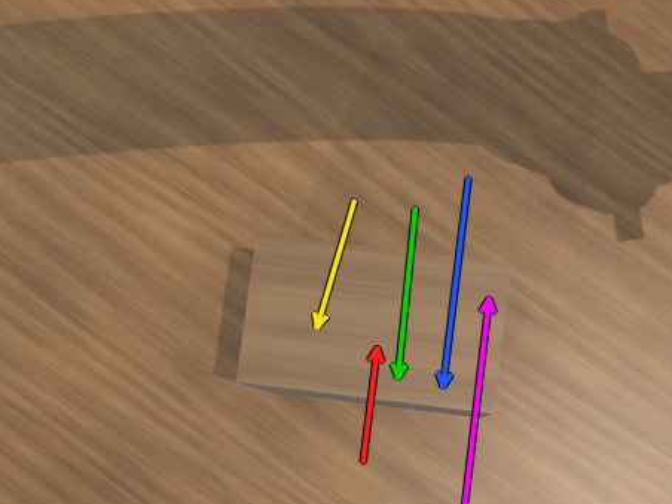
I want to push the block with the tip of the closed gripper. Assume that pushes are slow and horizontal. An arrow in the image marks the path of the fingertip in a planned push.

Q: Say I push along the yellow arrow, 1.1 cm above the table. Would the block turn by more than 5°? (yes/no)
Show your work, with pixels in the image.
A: The push goes from [354, 201] to [317, 326].
In the image, it goes mostly down.
The center of mass is at [377, 333]. Projected to the push's height, it's at [378, 339].
The push's line passes left of the center of mass.
Pushing down, left of the center of mass, turns it counterclockwise.
Answer: yes
